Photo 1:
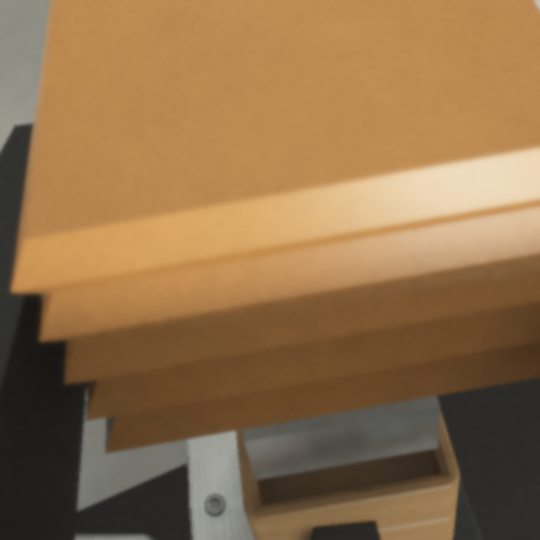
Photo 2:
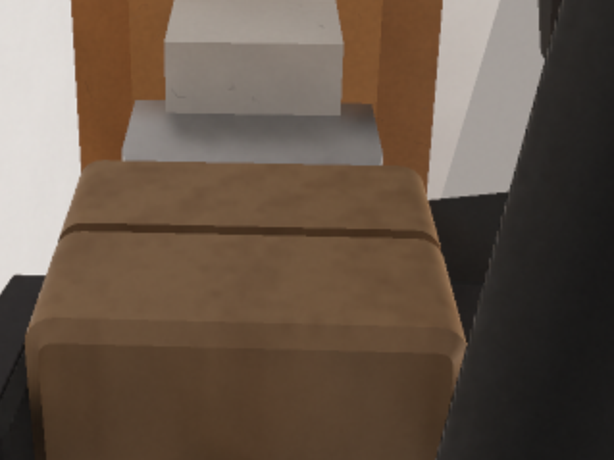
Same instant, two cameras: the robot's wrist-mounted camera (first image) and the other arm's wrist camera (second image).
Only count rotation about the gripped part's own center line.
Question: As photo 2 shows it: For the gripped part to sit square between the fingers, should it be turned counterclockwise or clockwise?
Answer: counterclockwise
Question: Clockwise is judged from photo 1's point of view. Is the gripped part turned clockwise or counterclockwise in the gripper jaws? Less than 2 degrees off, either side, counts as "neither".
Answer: counterclockwise
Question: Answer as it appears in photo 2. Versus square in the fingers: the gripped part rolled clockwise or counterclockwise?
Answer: clockwise
